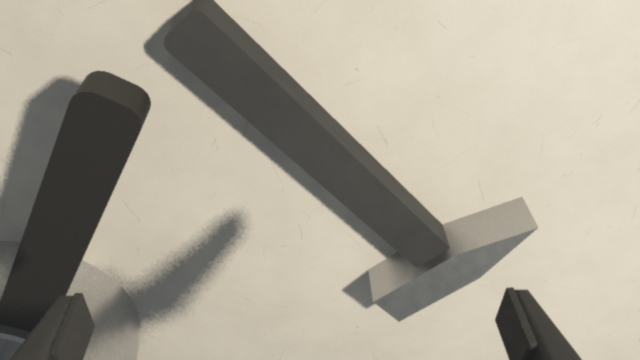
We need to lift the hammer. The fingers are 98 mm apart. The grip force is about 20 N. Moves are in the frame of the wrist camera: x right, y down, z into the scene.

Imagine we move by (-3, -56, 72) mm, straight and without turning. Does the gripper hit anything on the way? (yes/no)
yes

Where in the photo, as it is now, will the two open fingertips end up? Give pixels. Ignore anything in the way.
(165, 111) and (426, 111)

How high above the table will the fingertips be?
24 mm

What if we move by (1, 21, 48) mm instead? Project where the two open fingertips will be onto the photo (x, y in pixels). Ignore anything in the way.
(157, 337) and (454, 332)

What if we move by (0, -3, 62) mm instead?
(165, 258) and (441, 255)

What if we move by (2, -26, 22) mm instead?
(131, 197) and (481, 195)

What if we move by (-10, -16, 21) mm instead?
(86, 232) and (437, 229)

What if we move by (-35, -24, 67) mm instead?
(72, 196) and (343, 195)
